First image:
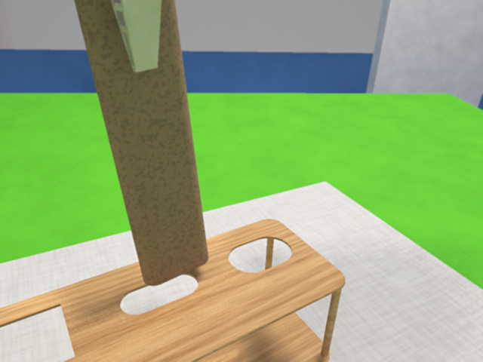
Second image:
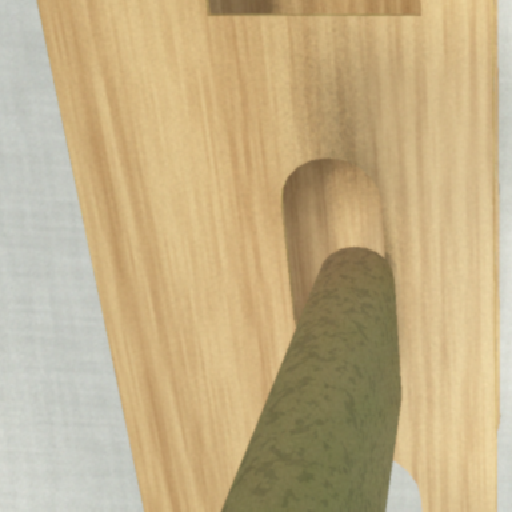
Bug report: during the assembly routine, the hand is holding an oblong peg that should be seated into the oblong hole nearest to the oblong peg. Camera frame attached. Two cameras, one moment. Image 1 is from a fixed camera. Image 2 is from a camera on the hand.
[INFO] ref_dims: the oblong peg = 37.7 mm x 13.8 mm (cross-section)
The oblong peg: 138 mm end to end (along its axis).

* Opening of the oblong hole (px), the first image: [160, 292]
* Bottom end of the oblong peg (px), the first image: [176, 267]
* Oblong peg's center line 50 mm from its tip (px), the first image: [162, 189]
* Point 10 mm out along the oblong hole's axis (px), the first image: [158, 277]
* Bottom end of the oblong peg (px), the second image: [361, 340]
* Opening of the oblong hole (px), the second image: [336, 262]
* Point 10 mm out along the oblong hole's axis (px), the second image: [326, 289]
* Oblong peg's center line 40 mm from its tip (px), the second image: [327, 473]
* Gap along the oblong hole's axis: 8 mm
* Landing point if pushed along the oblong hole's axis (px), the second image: [367, 318]
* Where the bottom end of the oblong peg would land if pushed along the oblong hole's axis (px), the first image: [177, 278]

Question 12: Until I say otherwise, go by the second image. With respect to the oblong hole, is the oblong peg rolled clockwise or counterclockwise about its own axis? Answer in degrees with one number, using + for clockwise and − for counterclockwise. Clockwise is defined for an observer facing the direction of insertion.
-0.9

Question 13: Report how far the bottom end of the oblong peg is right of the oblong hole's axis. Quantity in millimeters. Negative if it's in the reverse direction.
9

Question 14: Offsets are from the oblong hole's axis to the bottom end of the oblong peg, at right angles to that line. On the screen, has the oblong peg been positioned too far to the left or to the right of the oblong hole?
It has been positioned too far to the right.

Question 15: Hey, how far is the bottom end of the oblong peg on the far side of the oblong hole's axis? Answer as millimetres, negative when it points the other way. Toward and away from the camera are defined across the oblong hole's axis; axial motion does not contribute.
10

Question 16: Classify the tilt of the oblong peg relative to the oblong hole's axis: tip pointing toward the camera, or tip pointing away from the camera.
Away

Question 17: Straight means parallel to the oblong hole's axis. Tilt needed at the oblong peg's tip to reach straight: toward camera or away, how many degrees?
Toward, 5.0°

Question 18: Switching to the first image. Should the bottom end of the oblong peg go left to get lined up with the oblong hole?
Yes
